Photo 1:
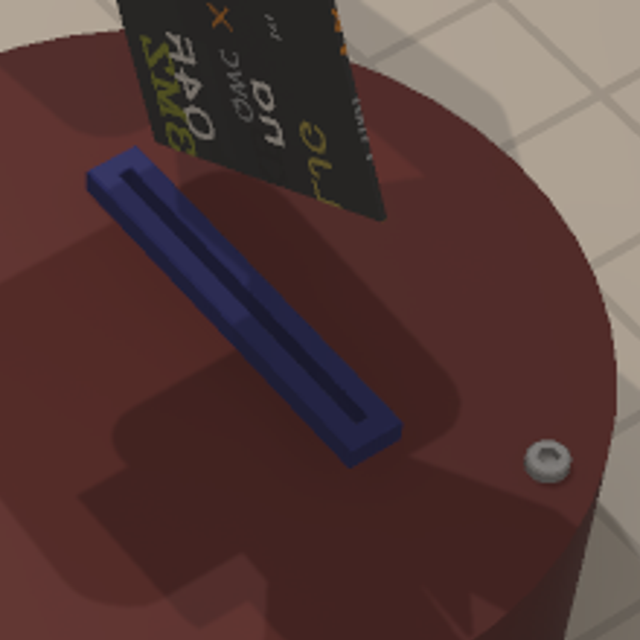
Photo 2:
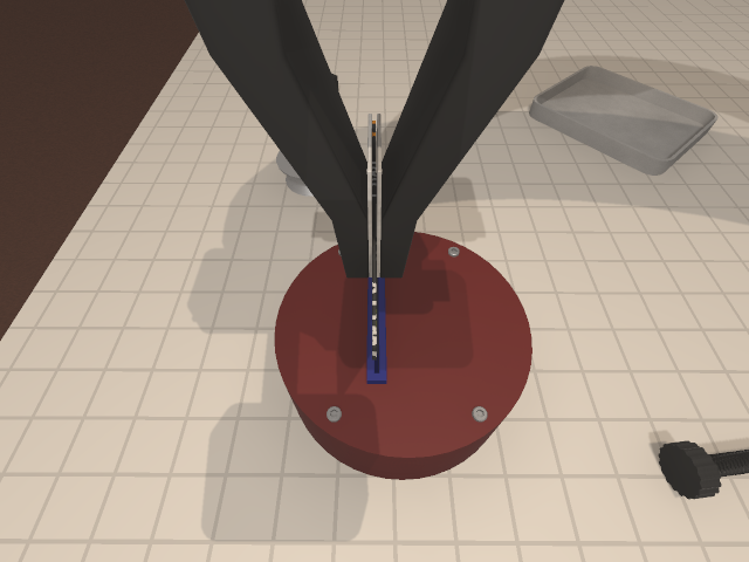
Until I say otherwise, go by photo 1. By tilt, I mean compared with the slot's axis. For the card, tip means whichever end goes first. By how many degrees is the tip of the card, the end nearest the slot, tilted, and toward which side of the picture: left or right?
18.3° to the right

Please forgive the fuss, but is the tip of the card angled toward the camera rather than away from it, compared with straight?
Yes

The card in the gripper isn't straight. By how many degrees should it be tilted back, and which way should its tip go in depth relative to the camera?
23.5°, tip away from the camera

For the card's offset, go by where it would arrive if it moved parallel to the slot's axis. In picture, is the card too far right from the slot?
Yes

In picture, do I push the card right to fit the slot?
No

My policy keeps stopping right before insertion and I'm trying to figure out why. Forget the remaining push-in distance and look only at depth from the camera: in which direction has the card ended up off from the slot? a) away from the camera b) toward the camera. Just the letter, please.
b

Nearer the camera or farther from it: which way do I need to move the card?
Farther from it.

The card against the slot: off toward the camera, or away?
toward the camera
